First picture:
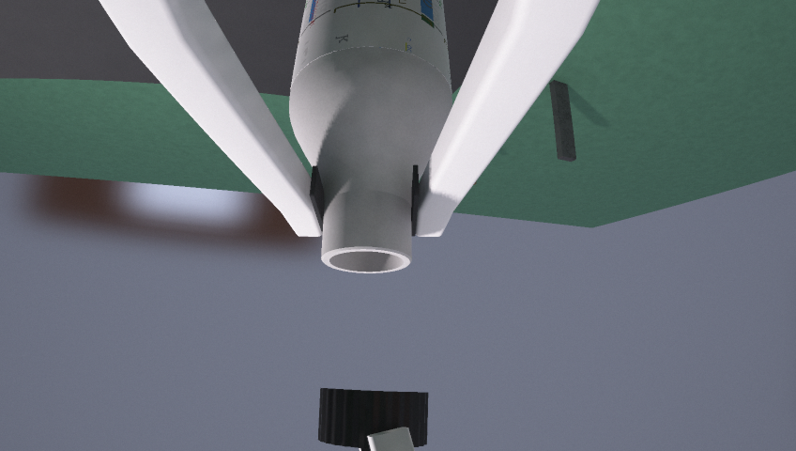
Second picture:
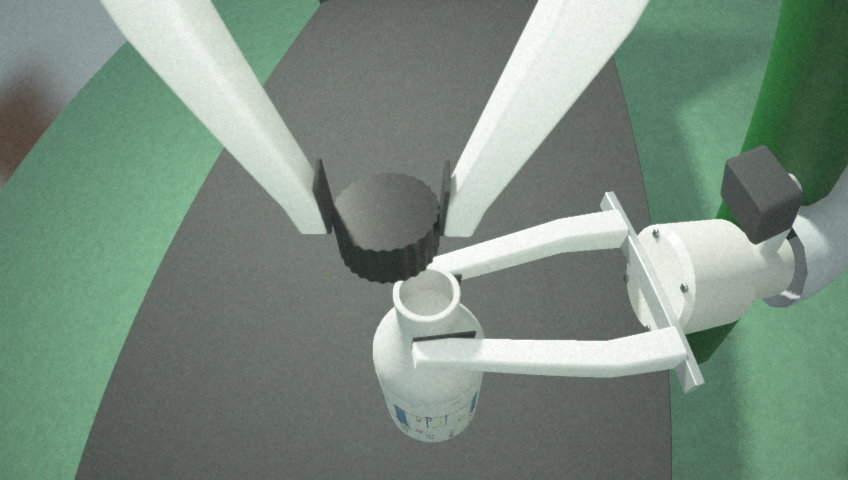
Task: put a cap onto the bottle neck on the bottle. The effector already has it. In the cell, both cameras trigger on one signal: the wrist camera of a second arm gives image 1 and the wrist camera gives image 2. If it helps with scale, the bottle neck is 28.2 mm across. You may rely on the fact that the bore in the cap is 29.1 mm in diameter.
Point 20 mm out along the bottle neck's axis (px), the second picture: (425, 264)
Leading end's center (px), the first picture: (374, 390)
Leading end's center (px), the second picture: (389, 242)
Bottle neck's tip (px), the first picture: (366, 262)
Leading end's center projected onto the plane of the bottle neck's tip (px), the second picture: (398, 301)
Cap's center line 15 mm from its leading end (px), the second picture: (385, 212)
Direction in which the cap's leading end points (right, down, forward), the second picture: [0.03, 0.64, 0.77]
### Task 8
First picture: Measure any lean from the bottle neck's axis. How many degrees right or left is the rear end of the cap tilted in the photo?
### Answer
2° left.
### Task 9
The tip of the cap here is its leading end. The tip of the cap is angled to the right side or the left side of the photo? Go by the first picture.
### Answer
It is angled to the right side.
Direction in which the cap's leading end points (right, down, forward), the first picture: [0.03, -0.93, 0.36]
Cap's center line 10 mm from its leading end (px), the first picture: (373, 421)
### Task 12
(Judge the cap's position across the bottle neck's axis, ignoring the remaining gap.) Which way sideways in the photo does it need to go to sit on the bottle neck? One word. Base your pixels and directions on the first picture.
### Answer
left
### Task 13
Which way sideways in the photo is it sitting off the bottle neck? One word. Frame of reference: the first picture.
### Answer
right
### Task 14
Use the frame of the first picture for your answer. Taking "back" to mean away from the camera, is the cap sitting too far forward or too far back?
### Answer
too far back
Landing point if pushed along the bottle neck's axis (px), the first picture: (375, 272)
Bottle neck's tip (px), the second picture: (426, 291)
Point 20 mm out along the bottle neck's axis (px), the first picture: (365, 326)
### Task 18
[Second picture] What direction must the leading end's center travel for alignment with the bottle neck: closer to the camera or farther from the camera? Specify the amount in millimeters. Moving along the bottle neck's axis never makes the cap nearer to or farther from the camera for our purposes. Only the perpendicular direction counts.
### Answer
Farther, 3.0 mm
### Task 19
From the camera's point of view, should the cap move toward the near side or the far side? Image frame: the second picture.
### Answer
Toward the far side.
